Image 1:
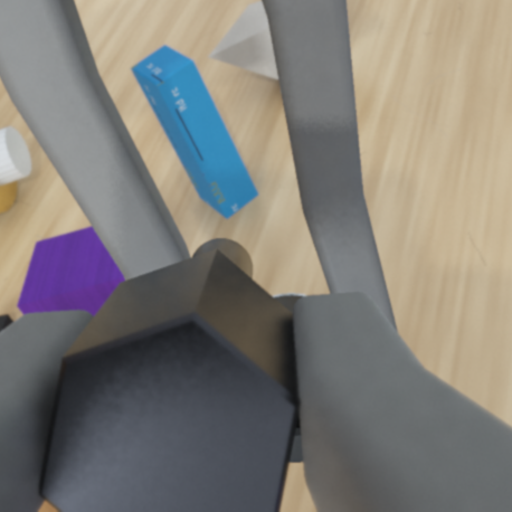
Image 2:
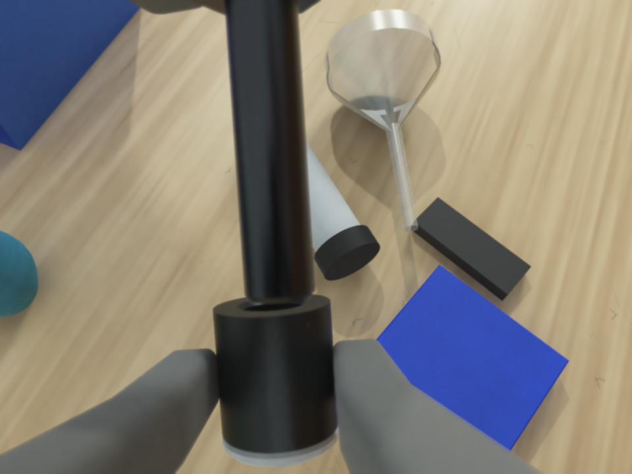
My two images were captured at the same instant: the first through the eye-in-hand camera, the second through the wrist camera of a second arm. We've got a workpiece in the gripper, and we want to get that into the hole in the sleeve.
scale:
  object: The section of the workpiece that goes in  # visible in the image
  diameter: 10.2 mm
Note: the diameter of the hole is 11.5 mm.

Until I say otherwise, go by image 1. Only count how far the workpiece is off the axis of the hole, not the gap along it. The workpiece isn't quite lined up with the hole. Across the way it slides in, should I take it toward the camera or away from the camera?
away
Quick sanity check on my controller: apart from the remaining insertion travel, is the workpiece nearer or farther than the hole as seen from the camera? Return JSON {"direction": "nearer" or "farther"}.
{"direction": "nearer"}
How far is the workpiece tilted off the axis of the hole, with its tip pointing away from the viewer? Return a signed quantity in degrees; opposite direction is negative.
0
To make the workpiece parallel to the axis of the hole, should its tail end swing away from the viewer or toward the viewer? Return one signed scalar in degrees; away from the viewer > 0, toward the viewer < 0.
0
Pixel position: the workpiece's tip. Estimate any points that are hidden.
[221, 268]
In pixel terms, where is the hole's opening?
[293, 396]
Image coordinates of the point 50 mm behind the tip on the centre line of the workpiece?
[192, 367]
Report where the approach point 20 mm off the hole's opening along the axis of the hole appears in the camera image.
[296, 444]
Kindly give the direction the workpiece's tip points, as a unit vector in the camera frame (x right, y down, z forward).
[0.00, -0.03, 1.00]
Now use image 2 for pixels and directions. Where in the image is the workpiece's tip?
[280, 297]
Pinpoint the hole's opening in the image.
[271, 303]
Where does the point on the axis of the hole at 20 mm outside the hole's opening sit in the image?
[264, 199]
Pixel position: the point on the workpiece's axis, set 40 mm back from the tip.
[262, 14]
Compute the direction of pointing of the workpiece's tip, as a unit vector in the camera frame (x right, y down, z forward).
[0.06, 1.00, 0.07]
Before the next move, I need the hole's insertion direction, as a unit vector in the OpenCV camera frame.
[0.06, 1.00, 0.07]
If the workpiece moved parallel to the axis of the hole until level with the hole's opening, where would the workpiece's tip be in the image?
[282, 336]
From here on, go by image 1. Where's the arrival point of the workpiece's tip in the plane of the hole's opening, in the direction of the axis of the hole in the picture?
[223, 261]
